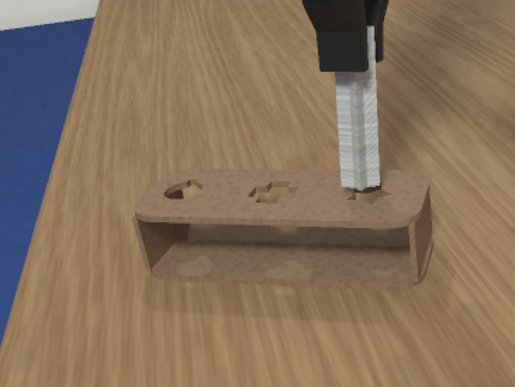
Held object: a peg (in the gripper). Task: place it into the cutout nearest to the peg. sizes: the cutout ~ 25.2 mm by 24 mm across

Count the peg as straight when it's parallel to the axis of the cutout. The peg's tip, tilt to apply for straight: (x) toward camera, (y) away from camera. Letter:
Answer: y
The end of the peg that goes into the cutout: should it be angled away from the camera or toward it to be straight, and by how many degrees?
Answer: Away from the camera, 7°
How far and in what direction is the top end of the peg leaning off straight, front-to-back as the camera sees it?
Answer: 7° away from the camera
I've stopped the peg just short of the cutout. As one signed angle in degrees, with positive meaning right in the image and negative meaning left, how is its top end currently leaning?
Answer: 3°
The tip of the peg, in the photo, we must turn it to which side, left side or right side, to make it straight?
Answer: right
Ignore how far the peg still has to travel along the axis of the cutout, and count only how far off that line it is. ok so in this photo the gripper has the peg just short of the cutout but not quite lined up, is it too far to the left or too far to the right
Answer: too far to the left
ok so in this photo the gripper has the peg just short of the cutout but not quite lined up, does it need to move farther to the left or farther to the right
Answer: farther to the right
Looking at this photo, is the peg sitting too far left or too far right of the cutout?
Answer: It's sitting too far left.
